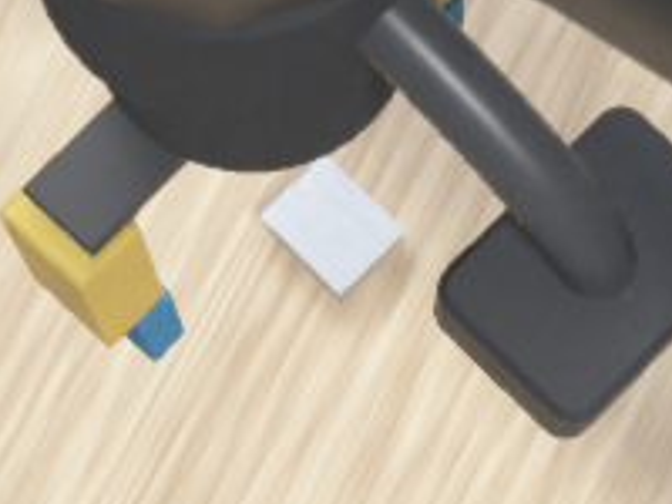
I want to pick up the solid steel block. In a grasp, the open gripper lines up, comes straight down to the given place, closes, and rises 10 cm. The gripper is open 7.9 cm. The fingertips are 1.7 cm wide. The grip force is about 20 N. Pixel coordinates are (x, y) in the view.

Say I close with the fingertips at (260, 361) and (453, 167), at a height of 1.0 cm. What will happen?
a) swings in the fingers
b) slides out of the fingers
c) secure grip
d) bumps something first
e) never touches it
c
